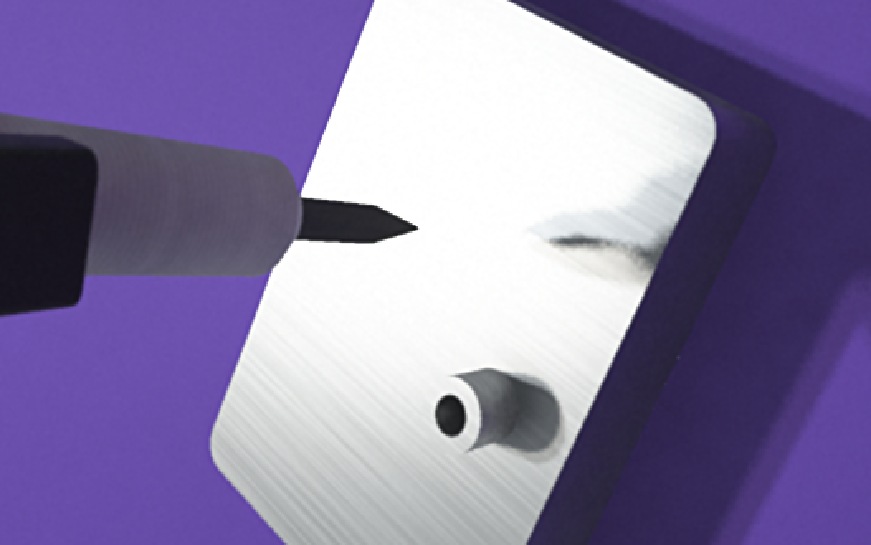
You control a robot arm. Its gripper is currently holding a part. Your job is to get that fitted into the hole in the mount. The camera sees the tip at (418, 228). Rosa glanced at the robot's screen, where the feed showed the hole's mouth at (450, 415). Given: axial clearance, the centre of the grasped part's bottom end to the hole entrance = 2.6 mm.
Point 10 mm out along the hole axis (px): (395, 430)
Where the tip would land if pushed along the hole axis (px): (431, 228)
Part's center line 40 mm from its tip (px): (120, 203)
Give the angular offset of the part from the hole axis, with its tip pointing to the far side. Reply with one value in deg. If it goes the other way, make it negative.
1
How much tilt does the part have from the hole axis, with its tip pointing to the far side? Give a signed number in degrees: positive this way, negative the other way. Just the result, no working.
1
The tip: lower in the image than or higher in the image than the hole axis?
Higher
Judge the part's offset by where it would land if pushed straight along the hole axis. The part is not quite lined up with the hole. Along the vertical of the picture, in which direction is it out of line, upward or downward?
Upward
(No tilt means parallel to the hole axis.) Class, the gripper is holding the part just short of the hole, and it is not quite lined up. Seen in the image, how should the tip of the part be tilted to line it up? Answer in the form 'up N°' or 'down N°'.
up 3°
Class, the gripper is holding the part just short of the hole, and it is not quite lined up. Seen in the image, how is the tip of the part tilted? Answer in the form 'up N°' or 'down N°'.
down 3°
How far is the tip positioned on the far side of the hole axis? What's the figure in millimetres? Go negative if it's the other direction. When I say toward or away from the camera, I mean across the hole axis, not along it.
0.4
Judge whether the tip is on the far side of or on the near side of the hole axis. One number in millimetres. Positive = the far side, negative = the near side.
0.4
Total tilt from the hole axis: 3°
